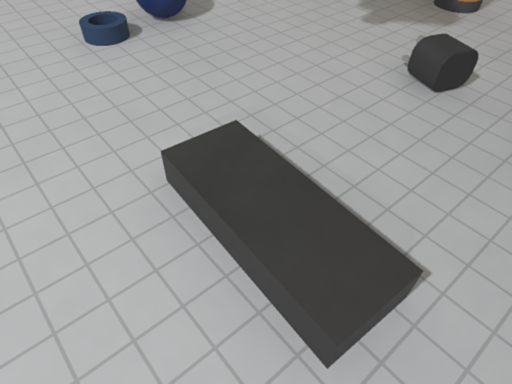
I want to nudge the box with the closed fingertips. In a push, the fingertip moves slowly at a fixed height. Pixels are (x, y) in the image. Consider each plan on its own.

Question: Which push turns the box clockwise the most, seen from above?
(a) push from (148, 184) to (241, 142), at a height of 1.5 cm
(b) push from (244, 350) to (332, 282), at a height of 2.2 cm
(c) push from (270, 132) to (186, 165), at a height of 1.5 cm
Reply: (a)
